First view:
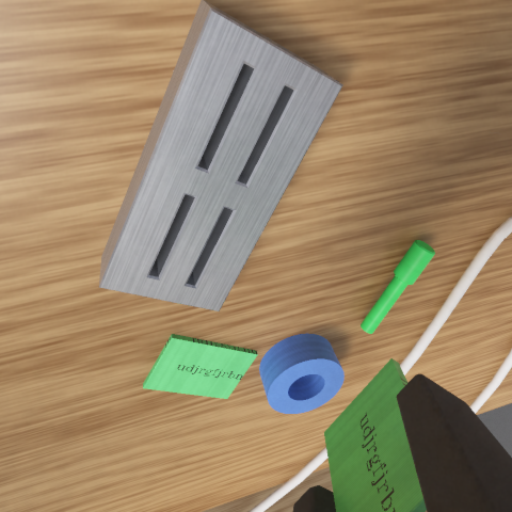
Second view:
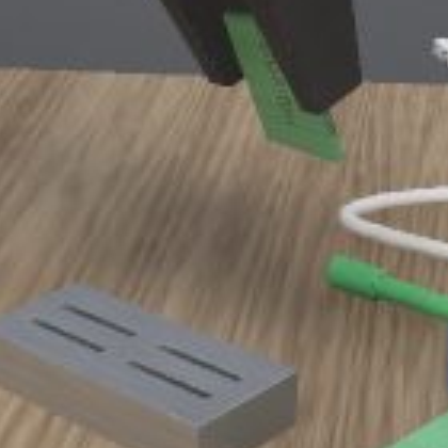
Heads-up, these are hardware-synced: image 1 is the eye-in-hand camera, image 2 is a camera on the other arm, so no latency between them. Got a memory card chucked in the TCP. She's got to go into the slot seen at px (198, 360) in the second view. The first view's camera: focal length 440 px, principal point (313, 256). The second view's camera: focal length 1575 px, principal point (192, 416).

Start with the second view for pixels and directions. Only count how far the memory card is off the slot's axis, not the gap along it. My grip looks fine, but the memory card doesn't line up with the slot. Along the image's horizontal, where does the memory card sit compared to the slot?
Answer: To the right of it.

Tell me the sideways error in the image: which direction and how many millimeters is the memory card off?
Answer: Right, 23.2 mm

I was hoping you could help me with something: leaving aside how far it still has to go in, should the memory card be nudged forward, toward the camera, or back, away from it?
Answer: forward

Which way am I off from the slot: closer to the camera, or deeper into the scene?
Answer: Deeper into the scene.

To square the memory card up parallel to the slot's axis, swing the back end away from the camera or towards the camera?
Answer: Away

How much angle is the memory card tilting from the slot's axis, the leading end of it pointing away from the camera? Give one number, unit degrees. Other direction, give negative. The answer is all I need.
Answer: 10

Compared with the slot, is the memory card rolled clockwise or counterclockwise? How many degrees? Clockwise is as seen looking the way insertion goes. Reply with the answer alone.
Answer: Clockwise, 10°

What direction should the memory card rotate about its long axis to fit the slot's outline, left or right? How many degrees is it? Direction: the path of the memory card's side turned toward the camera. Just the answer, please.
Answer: Right, 10°

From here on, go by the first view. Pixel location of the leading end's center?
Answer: (360, 397)

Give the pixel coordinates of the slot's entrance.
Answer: (209, 249)

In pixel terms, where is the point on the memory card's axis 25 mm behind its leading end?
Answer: (387, 492)

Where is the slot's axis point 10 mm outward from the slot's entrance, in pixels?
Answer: (215, 272)

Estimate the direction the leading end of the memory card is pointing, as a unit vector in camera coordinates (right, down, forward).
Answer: [-0.09, -0.35, 0.93]

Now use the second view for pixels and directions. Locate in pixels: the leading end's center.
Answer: (305, 149)

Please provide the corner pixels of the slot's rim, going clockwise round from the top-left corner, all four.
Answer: (154, 345), (162, 341), (244, 376), (236, 380)

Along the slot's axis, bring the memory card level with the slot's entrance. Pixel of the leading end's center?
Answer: (302, 315)

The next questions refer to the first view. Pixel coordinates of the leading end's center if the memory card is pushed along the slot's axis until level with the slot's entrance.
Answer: (305, 286)

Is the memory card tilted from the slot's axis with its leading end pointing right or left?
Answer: Right

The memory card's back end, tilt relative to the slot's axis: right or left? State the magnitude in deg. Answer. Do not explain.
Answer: Left, 9°
